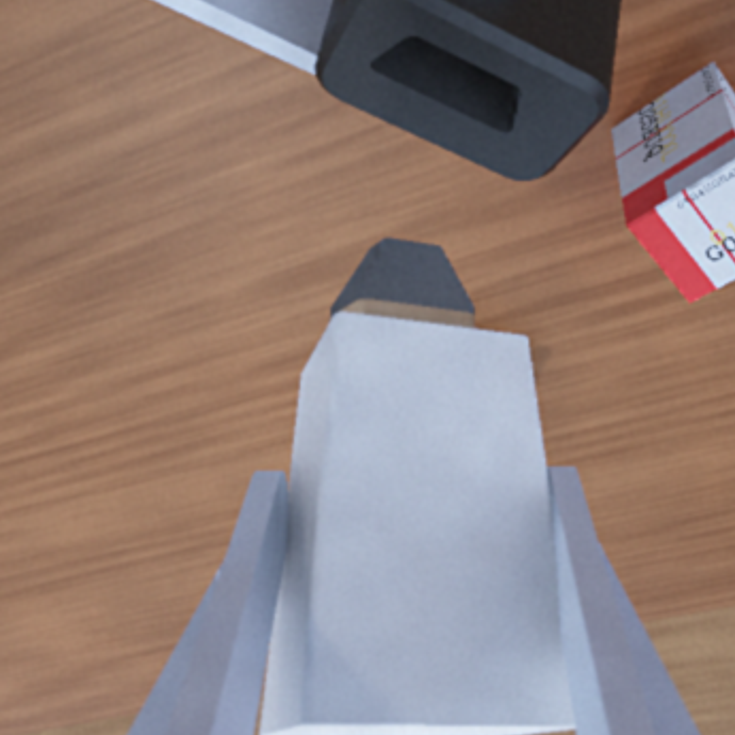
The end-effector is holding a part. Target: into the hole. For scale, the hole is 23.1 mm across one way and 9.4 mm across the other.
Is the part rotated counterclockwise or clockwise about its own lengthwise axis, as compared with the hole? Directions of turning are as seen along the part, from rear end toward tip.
Counterclockwise

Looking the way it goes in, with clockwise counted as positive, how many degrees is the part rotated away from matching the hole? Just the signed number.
-7

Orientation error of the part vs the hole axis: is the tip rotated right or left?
Left

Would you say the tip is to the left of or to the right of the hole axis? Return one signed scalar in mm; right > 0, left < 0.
-1.5

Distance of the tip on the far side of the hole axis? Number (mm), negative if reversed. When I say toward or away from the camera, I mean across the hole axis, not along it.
+16.6

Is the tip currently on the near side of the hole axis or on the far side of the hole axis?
Far side

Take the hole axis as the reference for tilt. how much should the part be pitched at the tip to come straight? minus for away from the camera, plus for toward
-6°

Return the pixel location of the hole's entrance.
(453, 82)

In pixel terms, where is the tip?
(409, 248)

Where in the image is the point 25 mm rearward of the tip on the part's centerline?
(410, 404)

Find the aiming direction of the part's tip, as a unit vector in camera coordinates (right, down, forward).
[-0.01, -0.95, 0.31]

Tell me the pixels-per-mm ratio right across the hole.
7.0

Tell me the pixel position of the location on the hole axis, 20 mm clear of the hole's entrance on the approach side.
(431, 193)

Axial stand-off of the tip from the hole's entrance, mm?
17.6 mm

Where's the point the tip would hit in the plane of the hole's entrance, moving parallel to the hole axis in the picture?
(428, 157)

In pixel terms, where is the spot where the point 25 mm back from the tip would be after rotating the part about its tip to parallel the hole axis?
(379, 393)

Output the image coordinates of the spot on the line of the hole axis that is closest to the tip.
(434, 179)
